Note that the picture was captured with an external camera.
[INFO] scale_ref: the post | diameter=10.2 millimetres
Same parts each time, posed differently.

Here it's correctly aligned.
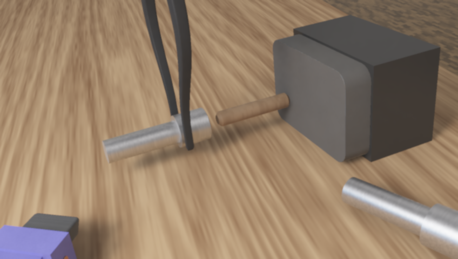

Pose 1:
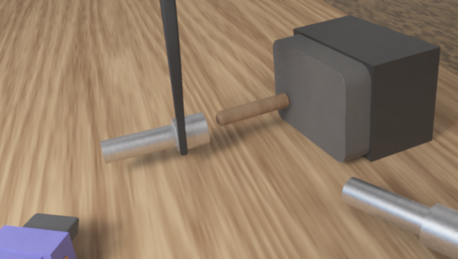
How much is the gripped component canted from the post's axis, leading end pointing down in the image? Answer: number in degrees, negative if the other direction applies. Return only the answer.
3
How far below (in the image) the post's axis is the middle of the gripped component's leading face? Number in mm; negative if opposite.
2.9
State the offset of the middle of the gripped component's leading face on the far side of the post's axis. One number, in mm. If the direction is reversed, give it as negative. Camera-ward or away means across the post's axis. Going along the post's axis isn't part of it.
-2.5
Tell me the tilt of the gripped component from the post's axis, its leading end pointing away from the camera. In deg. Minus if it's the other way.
-5
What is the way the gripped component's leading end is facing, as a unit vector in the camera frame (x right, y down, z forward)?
[0.94, -0.23, 0.23]
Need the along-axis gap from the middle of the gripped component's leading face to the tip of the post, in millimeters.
10.2 mm

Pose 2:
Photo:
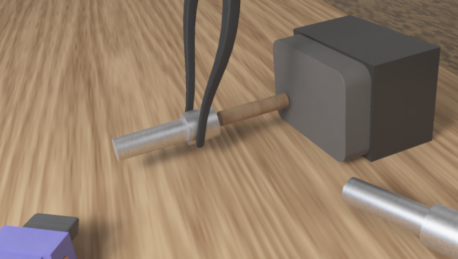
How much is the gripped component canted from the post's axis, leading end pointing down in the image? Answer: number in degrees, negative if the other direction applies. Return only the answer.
0
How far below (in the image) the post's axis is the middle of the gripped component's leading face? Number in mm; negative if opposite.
0.1
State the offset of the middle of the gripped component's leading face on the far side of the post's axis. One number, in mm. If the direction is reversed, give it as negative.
0.0
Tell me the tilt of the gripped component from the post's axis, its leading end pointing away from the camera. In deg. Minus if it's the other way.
0
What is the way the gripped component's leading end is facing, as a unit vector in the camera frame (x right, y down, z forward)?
[0.91, -0.28, 0.31]
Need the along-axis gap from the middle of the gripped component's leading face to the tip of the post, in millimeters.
2.3 mm

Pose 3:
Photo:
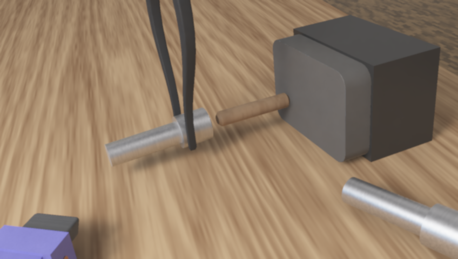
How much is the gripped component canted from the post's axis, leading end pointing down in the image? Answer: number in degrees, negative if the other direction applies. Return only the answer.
-2
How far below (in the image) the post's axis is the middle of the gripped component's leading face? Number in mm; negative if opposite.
0.1
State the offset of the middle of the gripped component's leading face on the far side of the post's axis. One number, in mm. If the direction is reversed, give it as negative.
-0.1
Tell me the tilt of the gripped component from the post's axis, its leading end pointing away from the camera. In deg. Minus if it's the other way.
-1
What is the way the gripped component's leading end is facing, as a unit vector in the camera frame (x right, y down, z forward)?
[0.90, -0.31, 0.30]
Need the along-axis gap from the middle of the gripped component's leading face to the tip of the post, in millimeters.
7.2 mm

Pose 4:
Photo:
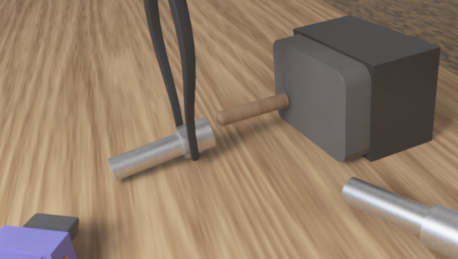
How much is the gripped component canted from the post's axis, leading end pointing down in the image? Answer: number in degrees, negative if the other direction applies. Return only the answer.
-5
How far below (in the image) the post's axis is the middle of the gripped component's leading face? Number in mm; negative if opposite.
6.3
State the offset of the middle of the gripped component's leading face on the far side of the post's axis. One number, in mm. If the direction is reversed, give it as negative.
-1.5
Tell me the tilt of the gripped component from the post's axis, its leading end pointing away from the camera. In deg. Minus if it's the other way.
-3
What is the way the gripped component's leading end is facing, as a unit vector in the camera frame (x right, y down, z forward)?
[0.90, -0.35, 0.27]
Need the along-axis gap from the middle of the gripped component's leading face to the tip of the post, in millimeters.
8.2 mm

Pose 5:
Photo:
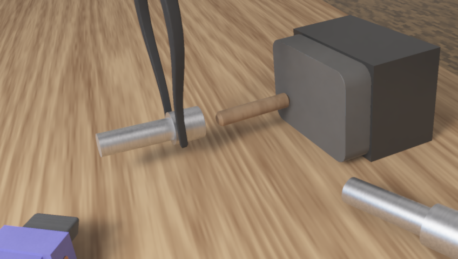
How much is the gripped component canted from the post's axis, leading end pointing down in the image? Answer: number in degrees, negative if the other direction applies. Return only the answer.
3
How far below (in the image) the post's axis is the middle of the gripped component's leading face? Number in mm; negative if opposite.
-1.8
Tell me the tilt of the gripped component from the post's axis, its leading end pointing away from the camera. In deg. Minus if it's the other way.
2
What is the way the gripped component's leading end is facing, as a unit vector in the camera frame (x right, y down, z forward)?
[0.91, -0.22, 0.35]
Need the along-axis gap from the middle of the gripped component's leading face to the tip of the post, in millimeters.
11.4 mm
